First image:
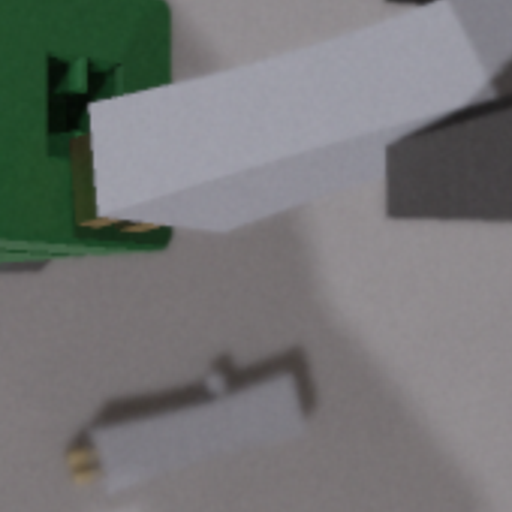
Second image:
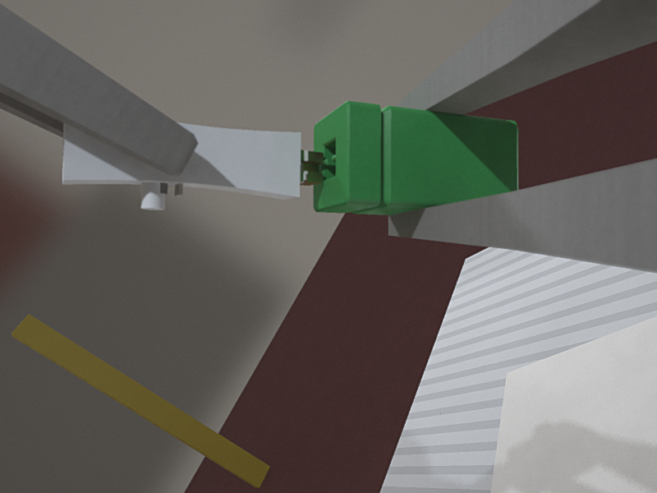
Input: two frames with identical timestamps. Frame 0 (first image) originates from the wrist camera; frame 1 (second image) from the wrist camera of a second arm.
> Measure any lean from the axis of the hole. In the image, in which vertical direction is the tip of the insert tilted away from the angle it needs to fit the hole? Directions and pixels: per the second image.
Down
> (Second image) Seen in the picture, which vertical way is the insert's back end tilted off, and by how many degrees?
Up, 2°
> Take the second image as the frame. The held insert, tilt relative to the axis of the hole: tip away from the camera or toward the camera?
away
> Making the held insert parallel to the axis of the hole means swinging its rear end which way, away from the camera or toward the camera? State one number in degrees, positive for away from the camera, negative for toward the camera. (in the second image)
8
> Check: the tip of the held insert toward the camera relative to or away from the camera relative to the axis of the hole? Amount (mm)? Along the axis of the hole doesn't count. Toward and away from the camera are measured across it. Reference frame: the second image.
away, 5 mm
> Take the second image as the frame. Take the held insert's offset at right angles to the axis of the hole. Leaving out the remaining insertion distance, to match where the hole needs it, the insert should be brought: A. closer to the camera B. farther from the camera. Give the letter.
A
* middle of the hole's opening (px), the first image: x=85, y=111
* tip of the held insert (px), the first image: x=102, y=187
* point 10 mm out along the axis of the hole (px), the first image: x=202, y=94
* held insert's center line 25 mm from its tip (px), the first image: x=418, y=92
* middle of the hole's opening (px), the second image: x=328, y=160
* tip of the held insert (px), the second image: x=316, y=169
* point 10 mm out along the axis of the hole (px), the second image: x=273, y=156
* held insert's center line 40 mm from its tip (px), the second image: x=78, y=145
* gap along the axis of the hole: 1 mm
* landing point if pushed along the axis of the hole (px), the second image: x=319, y=169
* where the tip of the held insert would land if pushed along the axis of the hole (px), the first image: x=96, y=187
